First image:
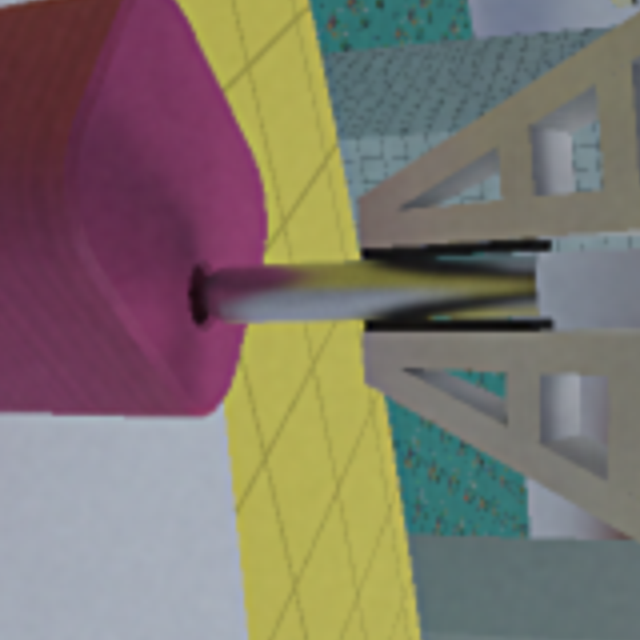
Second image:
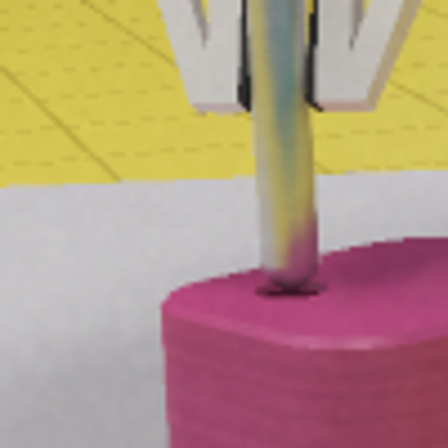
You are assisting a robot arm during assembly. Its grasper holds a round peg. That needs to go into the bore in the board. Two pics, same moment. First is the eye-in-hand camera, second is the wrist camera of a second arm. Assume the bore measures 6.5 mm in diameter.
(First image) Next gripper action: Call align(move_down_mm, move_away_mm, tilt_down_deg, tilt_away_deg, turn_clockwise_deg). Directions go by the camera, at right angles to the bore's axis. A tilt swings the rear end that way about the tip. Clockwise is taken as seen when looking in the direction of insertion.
align(0.0, 0.1, 0, 0, 0)
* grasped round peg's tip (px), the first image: x=204, y=295
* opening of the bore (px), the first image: x=204, y=296
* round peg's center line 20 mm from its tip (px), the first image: x=384, y=289
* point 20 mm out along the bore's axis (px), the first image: x=383, y=290
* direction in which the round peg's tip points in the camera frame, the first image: [-0.88, 0.03, 0.47]
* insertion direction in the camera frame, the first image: [-0.88, 0.03, 0.48]
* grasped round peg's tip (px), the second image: x=291, y=288
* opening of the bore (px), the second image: x=290, y=290
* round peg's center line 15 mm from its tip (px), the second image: x=283, y=144
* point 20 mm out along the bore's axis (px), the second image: x=279, y=98
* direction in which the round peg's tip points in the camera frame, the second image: [0.06, 1.00, 0.07]
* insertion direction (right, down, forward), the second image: [0.06, 1.00, 0.06]
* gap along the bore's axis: 0.2 mm
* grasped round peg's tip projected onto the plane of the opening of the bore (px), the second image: x=291, y=289
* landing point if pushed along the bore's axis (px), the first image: x=203, y=295
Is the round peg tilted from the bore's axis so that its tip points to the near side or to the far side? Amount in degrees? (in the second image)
0°
